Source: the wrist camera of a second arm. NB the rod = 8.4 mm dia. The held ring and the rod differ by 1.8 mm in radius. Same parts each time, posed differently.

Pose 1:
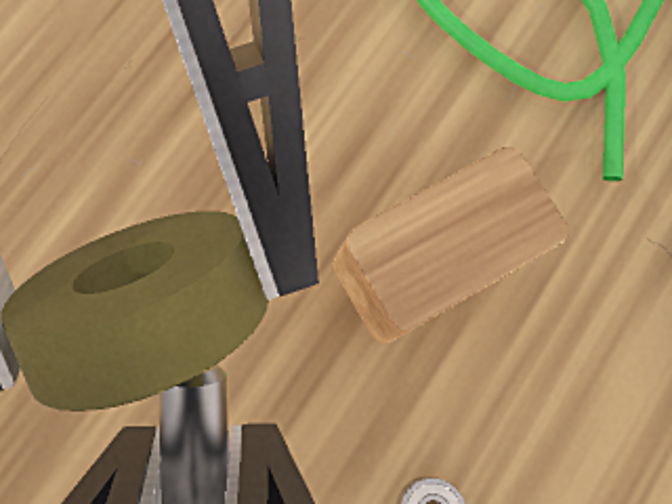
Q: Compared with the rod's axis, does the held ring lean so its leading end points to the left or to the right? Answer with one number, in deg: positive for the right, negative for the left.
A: 17
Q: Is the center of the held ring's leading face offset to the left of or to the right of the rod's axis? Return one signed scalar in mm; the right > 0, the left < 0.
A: -4.7
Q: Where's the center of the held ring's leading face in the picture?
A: (150, 338)
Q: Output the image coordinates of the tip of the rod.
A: (191, 366)

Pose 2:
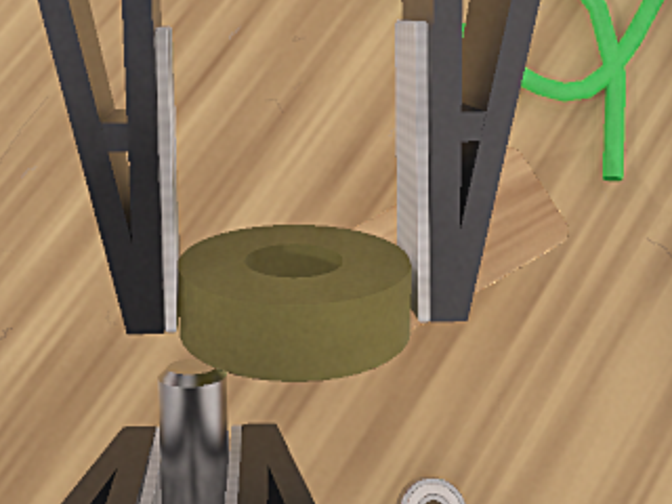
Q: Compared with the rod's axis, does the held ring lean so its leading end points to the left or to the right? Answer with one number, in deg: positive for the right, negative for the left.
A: -1
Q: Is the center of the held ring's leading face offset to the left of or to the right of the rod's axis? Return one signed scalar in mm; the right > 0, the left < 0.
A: 12.6
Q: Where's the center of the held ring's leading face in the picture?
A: (294, 330)
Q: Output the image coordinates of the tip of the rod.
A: (191, 366)

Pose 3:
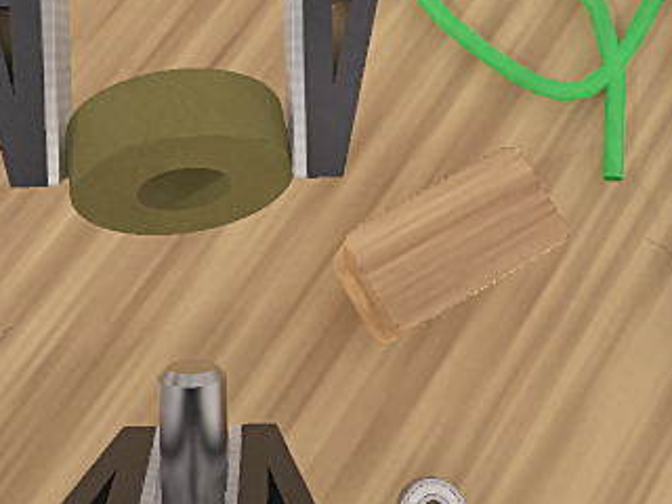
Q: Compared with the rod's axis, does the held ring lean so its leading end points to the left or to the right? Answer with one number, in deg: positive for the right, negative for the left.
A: 5
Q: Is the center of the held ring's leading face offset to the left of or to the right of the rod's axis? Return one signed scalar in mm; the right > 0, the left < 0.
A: -0.3
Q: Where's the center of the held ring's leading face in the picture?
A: (184, 189)
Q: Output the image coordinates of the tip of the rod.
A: (191, 366)

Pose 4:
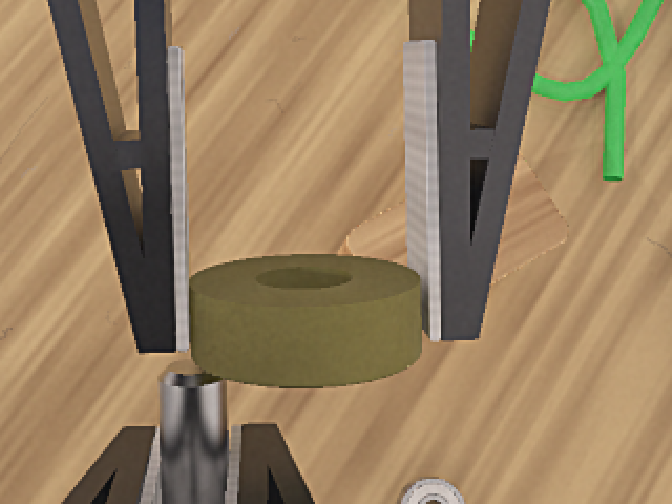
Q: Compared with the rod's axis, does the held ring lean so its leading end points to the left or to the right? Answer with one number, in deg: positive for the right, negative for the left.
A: 0
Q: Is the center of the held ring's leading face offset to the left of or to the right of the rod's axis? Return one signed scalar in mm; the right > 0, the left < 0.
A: 13.9
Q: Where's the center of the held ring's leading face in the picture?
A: (305, 350)
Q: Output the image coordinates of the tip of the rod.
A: (191, 366)

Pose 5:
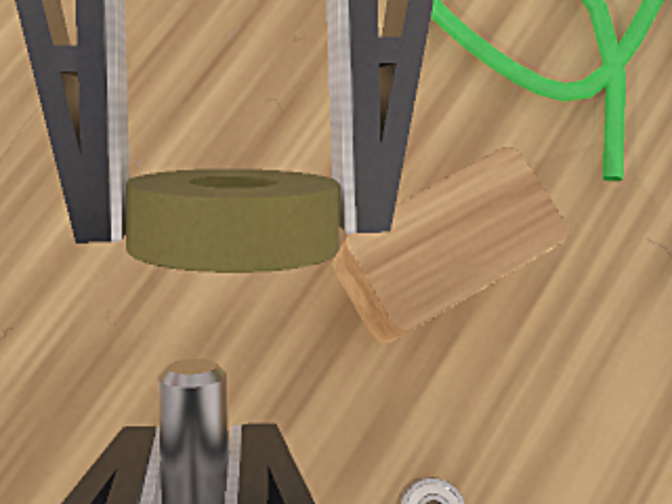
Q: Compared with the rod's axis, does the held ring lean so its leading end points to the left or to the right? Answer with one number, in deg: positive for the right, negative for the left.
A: -2
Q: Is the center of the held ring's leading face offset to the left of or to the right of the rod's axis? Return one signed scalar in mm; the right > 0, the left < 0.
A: 5.6
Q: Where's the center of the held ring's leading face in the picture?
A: (232, 249)
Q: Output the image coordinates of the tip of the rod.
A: (191, 366)

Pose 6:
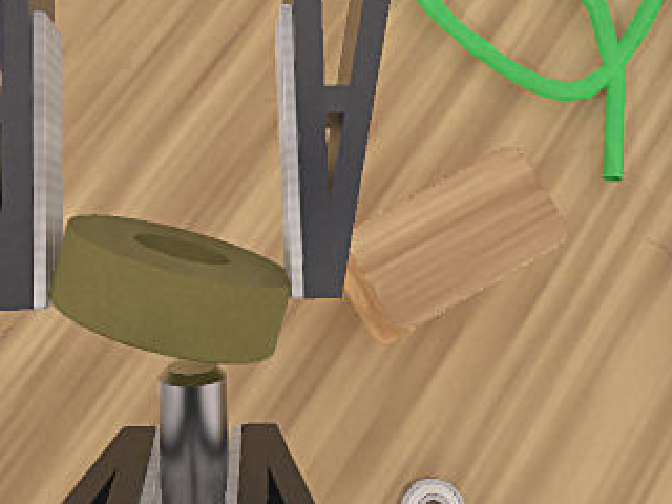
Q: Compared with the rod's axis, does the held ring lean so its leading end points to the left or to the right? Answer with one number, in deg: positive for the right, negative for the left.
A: -17
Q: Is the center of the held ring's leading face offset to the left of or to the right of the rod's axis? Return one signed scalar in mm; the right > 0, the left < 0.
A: -3.4
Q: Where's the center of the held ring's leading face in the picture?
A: (162, 320)
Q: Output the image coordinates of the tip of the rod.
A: (191, 366)

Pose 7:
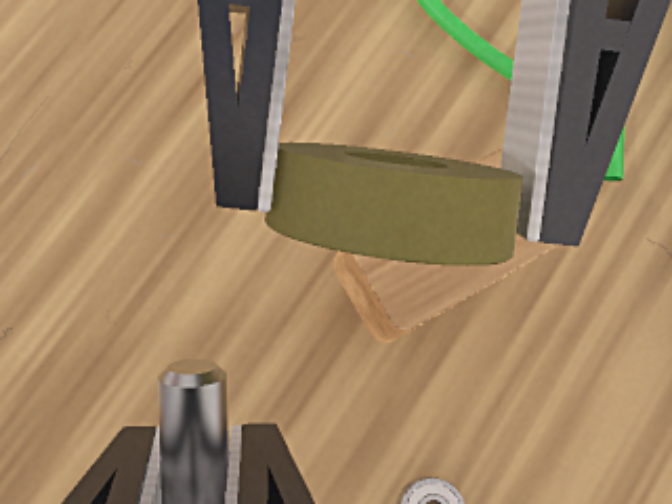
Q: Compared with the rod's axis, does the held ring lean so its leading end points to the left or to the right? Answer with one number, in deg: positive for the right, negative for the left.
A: -8
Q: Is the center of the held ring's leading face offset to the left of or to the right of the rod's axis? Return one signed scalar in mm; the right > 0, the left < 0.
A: 23.3
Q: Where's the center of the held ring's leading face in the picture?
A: (387, 237)
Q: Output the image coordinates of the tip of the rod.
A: (191, 366)

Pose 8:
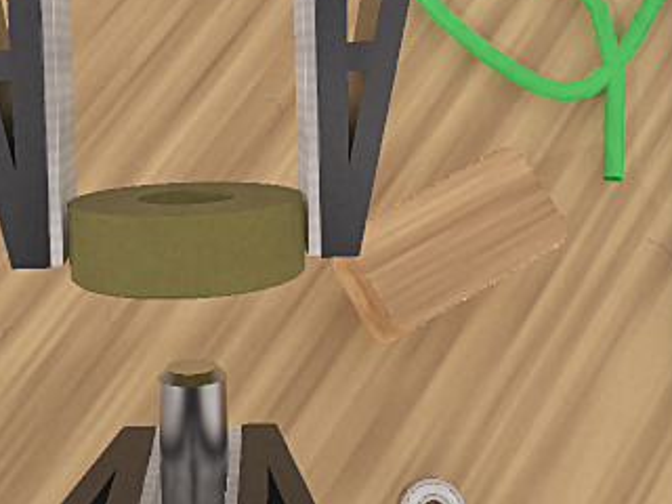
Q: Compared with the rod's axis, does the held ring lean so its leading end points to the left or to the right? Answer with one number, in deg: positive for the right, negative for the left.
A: 0
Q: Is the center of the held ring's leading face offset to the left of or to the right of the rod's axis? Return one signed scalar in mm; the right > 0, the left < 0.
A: 0.0
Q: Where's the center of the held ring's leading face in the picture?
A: (189, 271)
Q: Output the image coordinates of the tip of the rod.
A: (191, 366)
